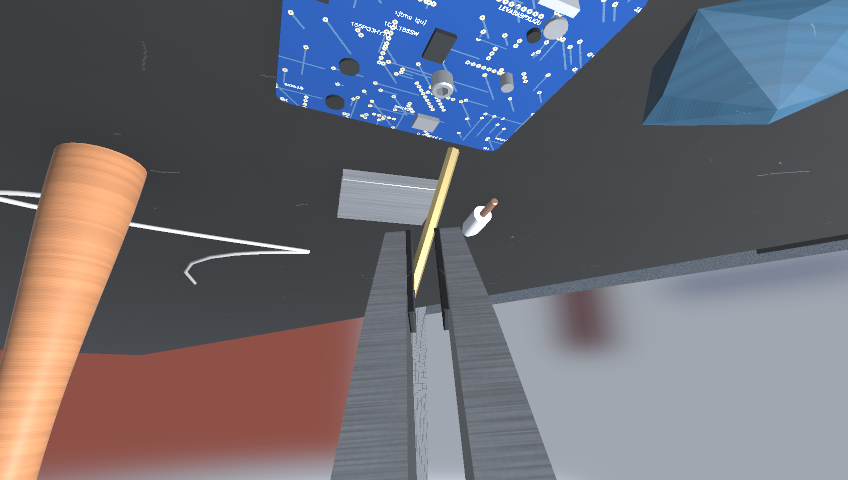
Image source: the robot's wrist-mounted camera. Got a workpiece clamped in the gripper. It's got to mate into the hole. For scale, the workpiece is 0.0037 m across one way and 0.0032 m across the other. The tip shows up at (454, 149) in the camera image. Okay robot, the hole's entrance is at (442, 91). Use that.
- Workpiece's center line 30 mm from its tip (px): (425, 244)
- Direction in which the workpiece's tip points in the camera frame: [0.29, -0.95, 0.13]
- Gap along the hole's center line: 21.0 mm
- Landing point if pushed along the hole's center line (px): (451, 92)
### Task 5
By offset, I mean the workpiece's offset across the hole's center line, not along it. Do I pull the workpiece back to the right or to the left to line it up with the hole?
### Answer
left
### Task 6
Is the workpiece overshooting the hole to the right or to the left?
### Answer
right
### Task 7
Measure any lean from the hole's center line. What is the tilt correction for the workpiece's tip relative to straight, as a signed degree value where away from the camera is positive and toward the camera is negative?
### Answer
+11.4°
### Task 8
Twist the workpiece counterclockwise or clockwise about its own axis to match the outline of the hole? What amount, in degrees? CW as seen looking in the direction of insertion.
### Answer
Can't tell exactly from this view: somewhere between 22.0° clockwise and 7.0° counterclockwise. A closer look or another angle would help.
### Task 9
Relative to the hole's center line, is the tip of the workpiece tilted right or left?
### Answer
Right
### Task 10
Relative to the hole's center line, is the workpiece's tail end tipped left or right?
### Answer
Left
